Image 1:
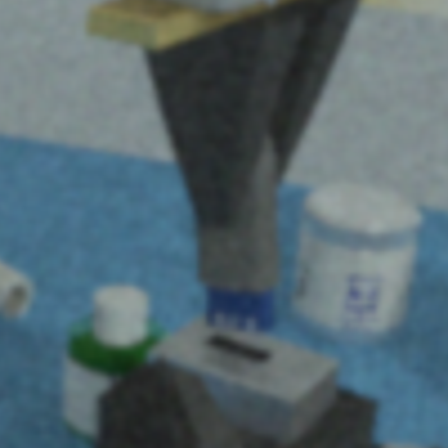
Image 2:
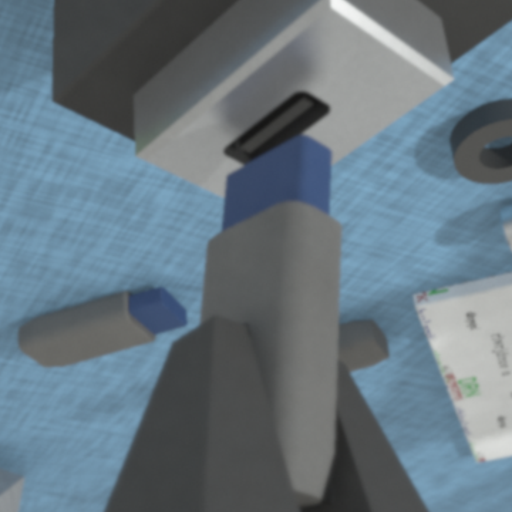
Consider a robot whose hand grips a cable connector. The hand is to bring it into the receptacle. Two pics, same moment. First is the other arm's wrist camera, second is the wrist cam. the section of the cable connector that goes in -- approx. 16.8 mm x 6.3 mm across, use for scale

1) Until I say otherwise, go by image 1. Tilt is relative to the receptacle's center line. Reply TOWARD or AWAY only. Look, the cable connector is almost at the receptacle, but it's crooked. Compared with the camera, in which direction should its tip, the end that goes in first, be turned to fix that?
AWAY
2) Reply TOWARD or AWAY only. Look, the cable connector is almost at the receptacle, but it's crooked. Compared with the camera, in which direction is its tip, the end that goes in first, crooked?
TOWARD
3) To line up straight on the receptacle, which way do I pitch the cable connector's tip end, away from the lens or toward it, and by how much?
Away from the lens, 6°
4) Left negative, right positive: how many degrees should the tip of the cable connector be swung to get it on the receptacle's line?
-7°
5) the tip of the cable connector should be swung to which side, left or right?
left
